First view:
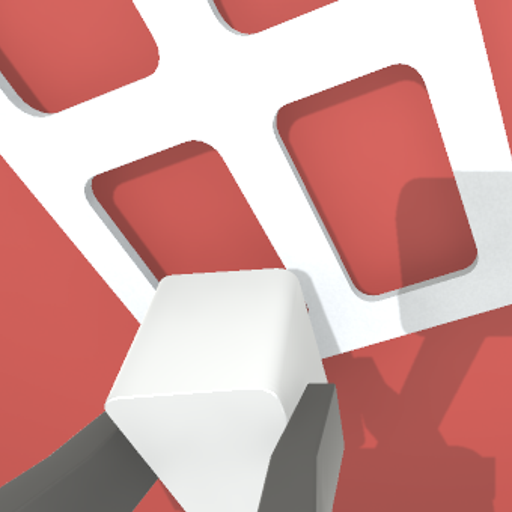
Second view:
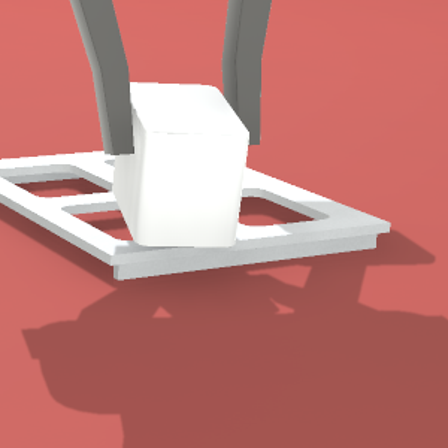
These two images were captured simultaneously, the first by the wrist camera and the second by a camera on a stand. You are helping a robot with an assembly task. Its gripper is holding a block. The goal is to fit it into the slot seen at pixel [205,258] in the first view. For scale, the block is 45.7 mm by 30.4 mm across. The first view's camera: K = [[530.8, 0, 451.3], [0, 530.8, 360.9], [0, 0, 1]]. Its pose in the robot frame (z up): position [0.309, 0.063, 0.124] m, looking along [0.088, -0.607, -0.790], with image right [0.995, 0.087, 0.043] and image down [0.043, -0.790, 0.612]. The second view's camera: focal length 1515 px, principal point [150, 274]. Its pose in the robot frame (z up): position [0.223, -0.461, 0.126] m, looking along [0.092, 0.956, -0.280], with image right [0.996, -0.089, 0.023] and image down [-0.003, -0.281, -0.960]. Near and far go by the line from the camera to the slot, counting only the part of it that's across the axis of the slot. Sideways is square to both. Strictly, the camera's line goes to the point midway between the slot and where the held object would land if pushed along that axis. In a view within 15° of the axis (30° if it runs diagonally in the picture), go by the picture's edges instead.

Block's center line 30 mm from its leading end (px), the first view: [231, 445]
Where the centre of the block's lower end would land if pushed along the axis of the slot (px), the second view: [171, 235]
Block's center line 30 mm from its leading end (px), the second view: [182, 122]
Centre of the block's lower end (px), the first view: [254, 344]
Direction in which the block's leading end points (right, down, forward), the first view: [-0.09, -0.73, 0.68]

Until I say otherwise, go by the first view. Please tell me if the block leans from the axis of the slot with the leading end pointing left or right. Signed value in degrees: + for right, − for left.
-8

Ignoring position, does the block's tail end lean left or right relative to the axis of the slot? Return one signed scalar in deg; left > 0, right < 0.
-8

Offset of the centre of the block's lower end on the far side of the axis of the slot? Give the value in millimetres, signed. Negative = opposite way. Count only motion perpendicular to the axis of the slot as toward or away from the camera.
12

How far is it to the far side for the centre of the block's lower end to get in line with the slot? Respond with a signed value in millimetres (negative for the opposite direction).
-12
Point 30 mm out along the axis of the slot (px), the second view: [135, 125]
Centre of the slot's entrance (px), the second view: [133, 218]
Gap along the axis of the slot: 6 mm
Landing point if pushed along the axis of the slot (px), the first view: [260, 331]
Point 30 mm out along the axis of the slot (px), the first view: [154, 331]

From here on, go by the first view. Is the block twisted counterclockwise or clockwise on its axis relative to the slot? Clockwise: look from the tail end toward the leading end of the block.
Clockwise

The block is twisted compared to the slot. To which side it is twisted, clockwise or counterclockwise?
Clockwise
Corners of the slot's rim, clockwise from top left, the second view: [55, 206], [144, 198], [215, 231], [121, 242]
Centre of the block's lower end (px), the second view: [171, 216]
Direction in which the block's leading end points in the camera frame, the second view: [-0.10, 0.90, 0.42]

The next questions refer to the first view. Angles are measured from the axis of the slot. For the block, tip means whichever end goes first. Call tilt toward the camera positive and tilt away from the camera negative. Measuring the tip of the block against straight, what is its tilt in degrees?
+6°

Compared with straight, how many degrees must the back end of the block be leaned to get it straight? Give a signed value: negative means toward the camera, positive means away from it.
-6°
